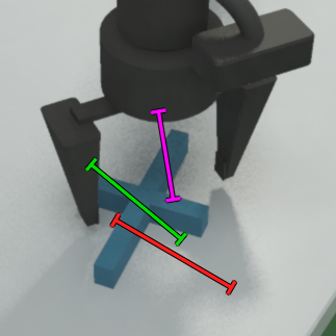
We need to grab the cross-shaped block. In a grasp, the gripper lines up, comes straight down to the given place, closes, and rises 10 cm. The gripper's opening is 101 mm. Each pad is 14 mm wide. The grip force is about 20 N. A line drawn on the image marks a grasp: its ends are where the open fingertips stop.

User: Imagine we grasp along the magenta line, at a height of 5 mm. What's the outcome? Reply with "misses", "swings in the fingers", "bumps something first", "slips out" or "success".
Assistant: bumps something first
